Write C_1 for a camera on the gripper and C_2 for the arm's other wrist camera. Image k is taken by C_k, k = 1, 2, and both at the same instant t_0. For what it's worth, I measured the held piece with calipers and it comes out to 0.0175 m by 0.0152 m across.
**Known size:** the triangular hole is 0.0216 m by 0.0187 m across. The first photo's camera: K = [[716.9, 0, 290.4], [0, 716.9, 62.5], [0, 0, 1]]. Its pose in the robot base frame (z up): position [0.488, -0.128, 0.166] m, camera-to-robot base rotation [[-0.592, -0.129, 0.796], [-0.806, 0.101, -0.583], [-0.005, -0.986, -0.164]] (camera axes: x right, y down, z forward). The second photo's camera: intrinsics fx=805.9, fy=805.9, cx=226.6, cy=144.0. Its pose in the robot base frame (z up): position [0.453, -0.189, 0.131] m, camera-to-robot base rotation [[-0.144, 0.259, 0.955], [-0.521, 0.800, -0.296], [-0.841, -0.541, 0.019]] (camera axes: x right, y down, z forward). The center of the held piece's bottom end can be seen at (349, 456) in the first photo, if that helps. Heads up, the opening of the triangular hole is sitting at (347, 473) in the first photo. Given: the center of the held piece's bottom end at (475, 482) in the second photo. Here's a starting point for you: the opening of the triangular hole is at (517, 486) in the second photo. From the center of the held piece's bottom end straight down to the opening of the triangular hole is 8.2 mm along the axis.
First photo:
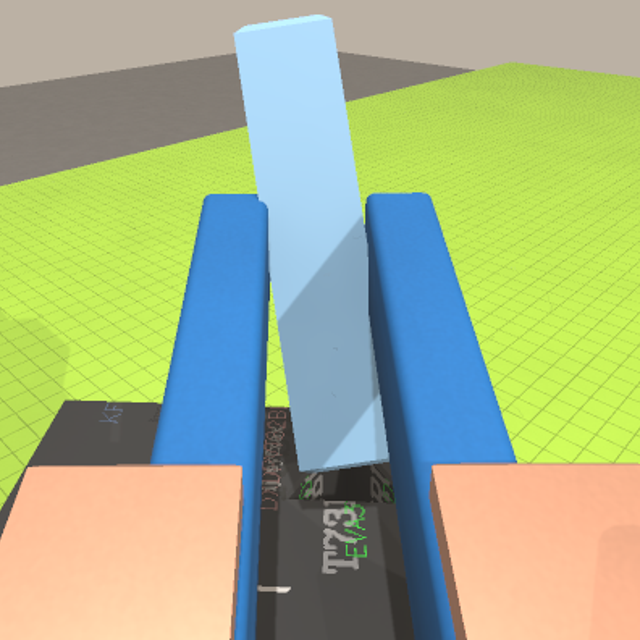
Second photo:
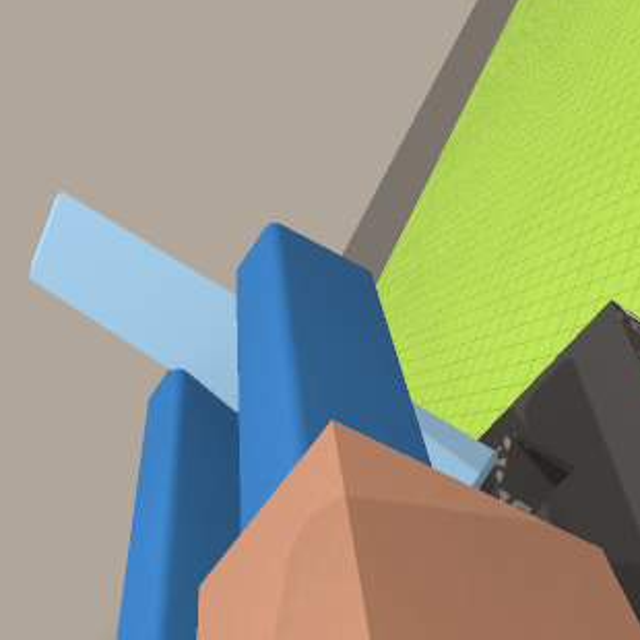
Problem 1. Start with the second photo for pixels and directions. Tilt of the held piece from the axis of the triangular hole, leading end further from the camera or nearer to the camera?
Nearer
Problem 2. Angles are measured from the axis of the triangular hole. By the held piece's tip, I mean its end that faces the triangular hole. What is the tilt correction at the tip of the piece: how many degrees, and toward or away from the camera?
15° away from the camera
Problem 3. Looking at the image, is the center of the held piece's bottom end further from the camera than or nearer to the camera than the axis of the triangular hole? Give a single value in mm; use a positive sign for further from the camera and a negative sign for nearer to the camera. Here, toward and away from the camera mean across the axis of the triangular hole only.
-5.0
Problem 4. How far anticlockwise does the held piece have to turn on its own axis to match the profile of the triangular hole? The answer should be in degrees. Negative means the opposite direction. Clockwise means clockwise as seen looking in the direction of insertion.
-3
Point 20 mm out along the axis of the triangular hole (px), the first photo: (348, 376)
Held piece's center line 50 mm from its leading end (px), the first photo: (306, 176)
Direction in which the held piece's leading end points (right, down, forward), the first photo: [0.15, 0.99, -0.05]
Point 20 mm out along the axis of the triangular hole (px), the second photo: (408, 415)
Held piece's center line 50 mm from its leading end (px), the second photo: (193, 309)
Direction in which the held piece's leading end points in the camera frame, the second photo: [0.85, 0.46, -0.26]
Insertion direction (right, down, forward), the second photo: [0.84, 0.54, -0.02]
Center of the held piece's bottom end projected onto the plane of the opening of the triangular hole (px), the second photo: (522, 512)
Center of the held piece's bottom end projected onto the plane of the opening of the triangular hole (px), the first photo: (349, 496)
